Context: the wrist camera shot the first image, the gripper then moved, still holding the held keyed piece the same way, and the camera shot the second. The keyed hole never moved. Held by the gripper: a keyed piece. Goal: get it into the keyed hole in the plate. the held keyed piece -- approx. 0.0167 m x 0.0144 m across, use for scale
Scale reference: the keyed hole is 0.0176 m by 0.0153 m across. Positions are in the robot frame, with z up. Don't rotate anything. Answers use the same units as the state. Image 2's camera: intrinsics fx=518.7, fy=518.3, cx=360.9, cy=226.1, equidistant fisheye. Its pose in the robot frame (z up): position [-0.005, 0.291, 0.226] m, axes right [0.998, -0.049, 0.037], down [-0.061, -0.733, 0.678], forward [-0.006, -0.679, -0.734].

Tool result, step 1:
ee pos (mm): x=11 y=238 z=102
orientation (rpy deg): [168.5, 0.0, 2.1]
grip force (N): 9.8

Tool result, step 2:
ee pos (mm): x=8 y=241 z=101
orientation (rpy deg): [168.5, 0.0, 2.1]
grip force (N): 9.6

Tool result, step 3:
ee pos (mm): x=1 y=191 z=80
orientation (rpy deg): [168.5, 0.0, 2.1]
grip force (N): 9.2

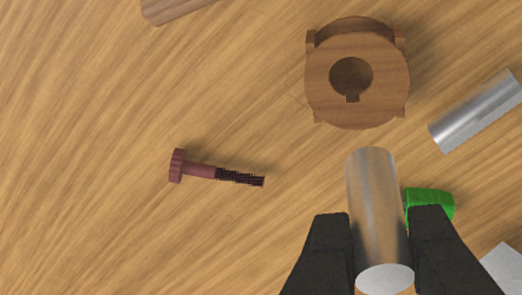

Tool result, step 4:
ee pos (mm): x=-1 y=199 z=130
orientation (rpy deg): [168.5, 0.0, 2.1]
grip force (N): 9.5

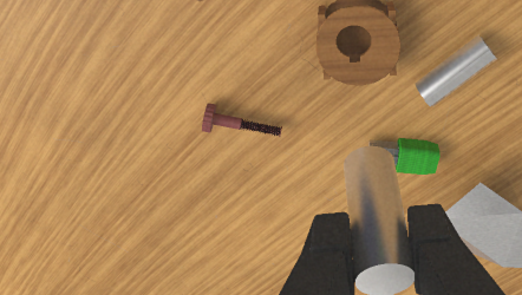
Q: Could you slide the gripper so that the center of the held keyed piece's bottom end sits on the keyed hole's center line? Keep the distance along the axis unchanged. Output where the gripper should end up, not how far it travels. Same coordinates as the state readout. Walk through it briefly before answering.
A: Now at x=-1 y=199 z=130
Move by x=-2 y=0 z=0
x: -1 - 2 = -3
y: 199 + 0 = 199
z: 130 + 0 = 130
So: x=-3 y=199 z=130
